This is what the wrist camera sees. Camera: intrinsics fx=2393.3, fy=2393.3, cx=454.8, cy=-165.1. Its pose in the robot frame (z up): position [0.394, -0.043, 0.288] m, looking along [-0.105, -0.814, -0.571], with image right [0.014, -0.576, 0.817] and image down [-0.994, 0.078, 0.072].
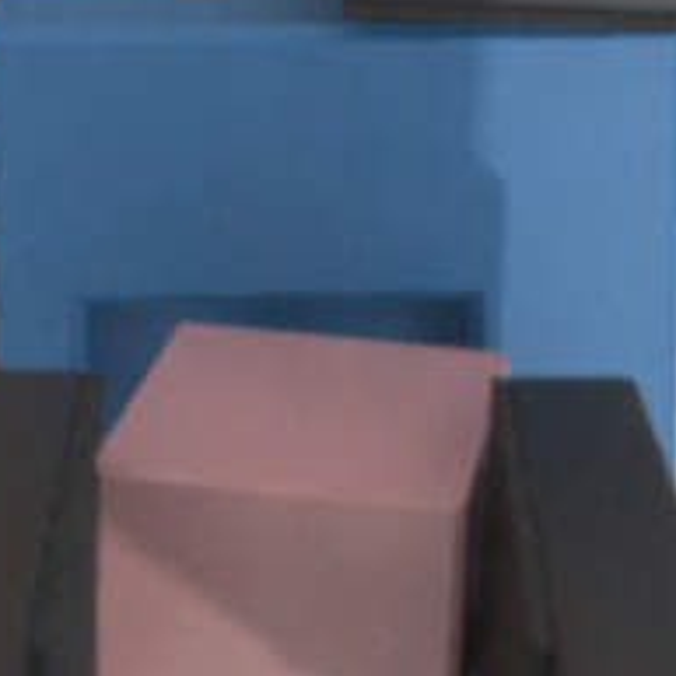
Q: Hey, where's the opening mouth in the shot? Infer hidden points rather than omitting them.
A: [278, 449]
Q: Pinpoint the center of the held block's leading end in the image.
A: [341, 451]
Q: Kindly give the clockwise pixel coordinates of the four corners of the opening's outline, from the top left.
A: [83, 311], [468, 304], [466, 583], [91, 592]
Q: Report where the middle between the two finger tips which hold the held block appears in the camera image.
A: [292, 548]
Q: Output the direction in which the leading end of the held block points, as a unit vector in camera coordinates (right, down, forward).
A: [0.14, -0.19, 0.97]
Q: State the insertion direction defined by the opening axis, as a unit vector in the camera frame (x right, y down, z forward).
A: [-0.06, -0.21, 0.98]
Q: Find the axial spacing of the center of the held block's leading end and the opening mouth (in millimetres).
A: 3.7 mm
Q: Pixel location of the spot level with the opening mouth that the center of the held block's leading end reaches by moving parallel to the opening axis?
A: [340, 426]
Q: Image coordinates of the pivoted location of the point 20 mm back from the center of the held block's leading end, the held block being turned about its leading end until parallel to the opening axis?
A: [344, 607]
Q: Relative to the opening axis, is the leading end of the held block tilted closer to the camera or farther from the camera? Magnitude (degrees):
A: farther, 1 deg
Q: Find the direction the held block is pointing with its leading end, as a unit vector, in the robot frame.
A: [0.09, -0.88, -0.46]
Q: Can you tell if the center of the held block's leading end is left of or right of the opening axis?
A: right
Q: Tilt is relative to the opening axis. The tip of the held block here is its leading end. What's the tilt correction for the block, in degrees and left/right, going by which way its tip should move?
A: 11° left
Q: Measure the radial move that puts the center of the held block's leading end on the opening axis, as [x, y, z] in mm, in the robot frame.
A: [-1.7, 2.5, -3.5]
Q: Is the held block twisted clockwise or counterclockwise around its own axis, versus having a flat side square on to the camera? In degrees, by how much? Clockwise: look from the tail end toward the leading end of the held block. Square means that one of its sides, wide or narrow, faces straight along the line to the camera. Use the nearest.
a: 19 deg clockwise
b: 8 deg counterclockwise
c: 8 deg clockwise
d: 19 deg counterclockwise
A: d
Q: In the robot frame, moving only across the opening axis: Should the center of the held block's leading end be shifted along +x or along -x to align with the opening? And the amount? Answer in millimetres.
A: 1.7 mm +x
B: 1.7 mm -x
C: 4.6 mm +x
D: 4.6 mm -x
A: B
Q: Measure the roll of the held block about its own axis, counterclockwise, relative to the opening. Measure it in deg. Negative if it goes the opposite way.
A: -2
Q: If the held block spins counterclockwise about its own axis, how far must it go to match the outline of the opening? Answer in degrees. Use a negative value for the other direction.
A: 2
